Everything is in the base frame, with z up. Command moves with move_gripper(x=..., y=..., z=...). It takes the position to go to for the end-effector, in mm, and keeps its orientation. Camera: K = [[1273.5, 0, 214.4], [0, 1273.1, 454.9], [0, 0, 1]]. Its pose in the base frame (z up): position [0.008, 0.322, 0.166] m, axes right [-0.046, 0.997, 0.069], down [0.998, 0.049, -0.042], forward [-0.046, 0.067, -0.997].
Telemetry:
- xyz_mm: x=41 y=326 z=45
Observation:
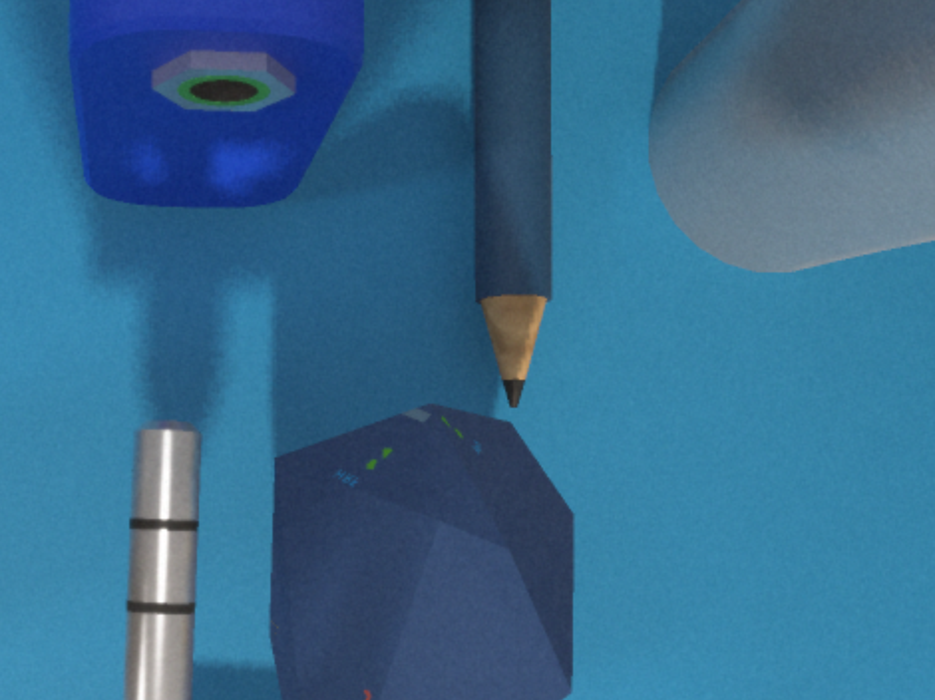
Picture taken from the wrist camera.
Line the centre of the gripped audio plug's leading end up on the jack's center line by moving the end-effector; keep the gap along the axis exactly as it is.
move_gripper(x=41, y=331, z=39)
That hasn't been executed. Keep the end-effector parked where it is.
move_gripper(x=41, y=326, z=45)
